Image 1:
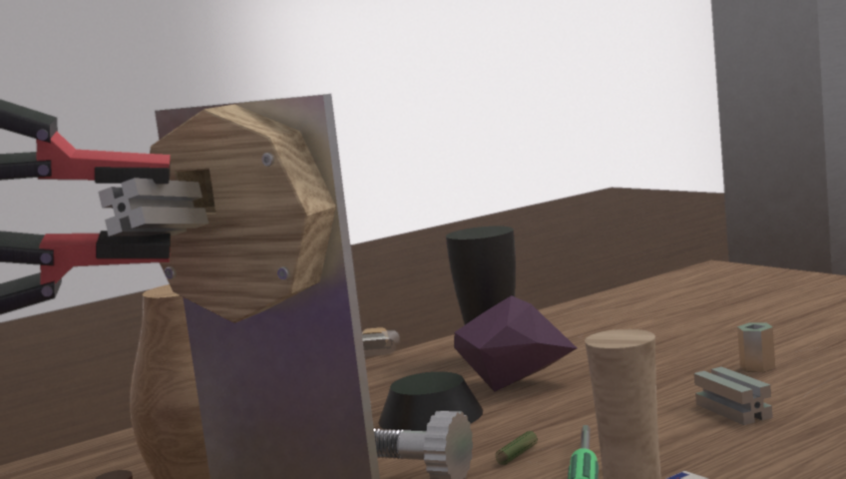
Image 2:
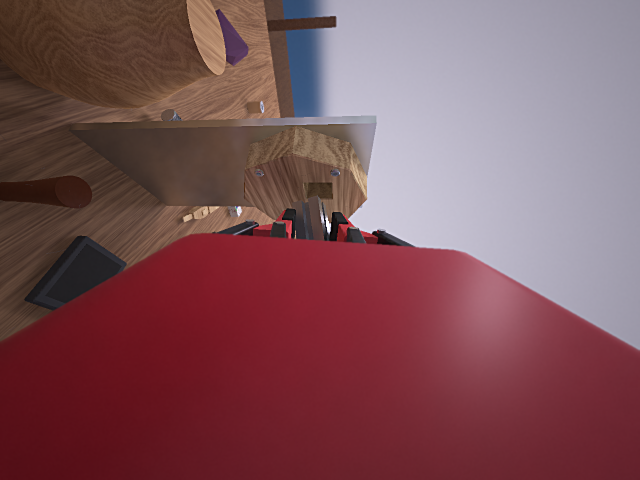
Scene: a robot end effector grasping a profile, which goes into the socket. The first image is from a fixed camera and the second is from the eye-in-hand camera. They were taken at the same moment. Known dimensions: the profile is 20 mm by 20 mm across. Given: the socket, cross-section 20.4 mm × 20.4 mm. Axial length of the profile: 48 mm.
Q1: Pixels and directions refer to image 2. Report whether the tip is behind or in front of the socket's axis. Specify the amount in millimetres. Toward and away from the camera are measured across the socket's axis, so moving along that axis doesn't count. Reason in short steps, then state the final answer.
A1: Image 2: tip at (309, 204), socket at (318, 191)
Image 1: tip at (186, 208), socket at (195, 192)
Let g be the gap along the axis, d the offset away from image 2's camera, and s the offset to the right in image 2
s ≈ -6.0 mm
In image 2 it looks 10.0 mm out along the axis: 0.82 g + 0.57 d + 0.01 s = 10.0
In image 1 it looks 6.0 mm out along the axis: 0.67 g - 0.71 d - 0.22 s = 6.0
Solving: g = 10.2 mm, d = 3.0 mm
Final answer: Behind, 3.0 mm

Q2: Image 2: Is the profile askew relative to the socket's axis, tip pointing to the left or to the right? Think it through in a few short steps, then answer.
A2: Tip at (309, 204)
20 mm back along its center line: (312, 228)
If it were straight, that would be at (307, 227)
The difference has a component of 5.6 px to the right
At about 1.37 px/mm, that's 5.6 / 1.37 = 4.1 mm
Its tail end leans asin(4.1 / 20) = 12° that way, so its tip points to the left
Final answer: Left

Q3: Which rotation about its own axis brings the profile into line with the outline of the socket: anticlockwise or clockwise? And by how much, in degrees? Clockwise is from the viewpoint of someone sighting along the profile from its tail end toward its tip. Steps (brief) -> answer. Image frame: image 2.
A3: Across its tip, its midline runs from (297, 207) to (321, 200)
Matched to the socket, that would run from (296, 206) to (322, 202)
So it's rolled about 14° anticlockwise
Final answer: Clockwise, 14 degrees

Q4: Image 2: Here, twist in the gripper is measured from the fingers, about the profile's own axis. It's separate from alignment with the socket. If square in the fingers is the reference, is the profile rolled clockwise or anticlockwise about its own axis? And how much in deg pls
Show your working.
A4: Across its tip, its midline runs from (297, 207) to (321, 200)
Square in the fingers, that would run from (296, 205) to (322, 202)
So it's rolled about 24° anticlockwise
Final answer: Anticlockwise, 24 degrees

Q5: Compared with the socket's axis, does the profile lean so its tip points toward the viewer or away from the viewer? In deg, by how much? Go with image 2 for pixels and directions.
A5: Toward, 6 degrees

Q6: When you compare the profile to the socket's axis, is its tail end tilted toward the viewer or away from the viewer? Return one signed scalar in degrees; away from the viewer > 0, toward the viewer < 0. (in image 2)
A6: 6
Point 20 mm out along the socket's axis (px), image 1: (166, 199)
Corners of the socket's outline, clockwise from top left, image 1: (175, 171), (208, 169), (214, 212), (182, 213)
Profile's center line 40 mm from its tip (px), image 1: (132, 207)
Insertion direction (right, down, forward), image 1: [0.49, -0.20, 0.85]
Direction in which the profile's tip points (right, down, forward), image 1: [0.39, -0.01, 0.92]
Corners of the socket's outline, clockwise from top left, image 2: (303, 183), (331, 183), (332, 198), (306, 198)
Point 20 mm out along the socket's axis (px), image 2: (316, 214)
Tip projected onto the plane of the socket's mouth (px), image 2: (310, 192)
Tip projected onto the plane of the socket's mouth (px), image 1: (200, 205)
